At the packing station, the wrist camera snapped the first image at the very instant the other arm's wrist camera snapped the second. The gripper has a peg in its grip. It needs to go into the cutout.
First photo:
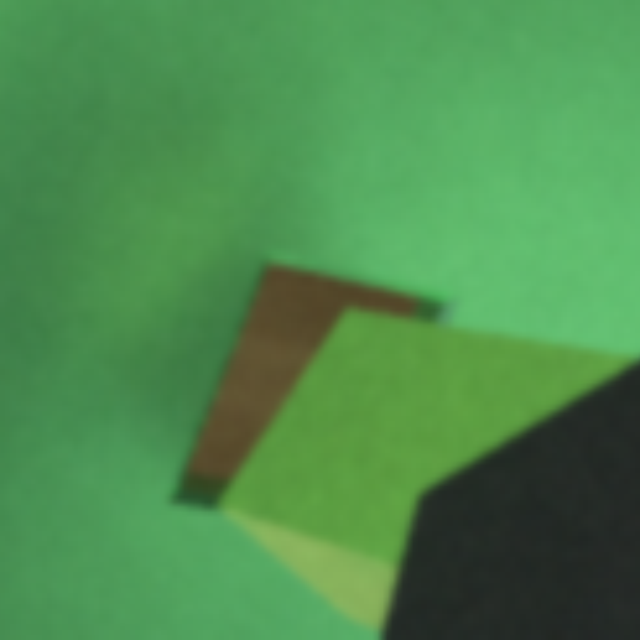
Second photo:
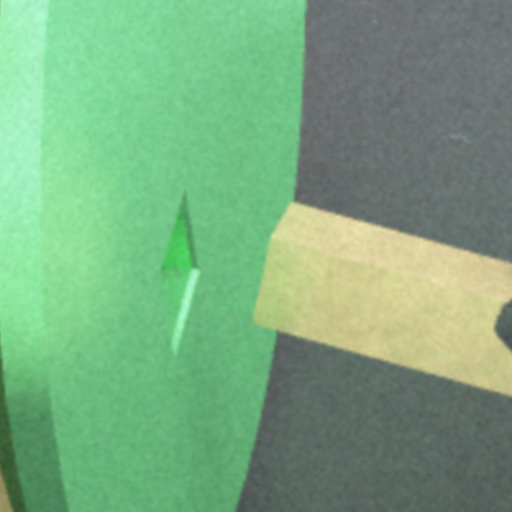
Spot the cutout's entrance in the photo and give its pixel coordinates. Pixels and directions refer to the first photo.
(322, 393)
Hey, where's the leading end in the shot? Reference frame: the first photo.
(349, 460)
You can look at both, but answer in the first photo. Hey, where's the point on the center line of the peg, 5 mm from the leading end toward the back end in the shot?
(400, 474)
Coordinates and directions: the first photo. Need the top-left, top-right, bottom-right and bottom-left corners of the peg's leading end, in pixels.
(347, 309), (467, 420), (350, 619), (216, 505)
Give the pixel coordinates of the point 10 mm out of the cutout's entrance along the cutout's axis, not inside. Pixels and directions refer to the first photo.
(388, 452)
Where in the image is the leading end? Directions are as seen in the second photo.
(271, 262)
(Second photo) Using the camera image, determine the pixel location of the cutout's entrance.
(179, 272)
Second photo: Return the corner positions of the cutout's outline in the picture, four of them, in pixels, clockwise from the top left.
(184, 195), (197, 270), (175, 348), (161, 274)
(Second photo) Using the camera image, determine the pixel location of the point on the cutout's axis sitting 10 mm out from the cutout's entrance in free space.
(274, 279)
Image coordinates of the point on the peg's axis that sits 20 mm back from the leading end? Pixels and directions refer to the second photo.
(455, 313)
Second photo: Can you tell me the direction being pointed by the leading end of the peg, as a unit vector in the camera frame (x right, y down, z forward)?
[-0.96, -0.27, -0.01]
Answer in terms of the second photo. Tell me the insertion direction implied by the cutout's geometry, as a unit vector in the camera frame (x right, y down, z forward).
[-0.99, -0.08, 0.07]
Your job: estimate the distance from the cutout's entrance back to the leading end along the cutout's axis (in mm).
10 mm
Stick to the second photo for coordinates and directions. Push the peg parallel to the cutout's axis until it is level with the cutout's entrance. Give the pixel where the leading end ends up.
(182, 255)
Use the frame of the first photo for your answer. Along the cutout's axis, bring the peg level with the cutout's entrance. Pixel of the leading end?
(288, 403)
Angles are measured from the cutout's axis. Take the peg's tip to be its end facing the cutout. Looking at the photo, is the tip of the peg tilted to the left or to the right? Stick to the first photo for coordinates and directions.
To the left.
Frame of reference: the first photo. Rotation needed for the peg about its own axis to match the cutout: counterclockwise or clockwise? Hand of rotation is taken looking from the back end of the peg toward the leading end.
counterclockwise
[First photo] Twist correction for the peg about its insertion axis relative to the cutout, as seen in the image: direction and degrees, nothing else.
counterclockwise 23°
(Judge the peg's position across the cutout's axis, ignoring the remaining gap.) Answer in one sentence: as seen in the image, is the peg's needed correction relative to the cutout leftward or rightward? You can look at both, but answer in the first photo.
Its needed correction is rightward.
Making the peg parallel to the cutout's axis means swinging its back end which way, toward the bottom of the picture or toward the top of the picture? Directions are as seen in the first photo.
down
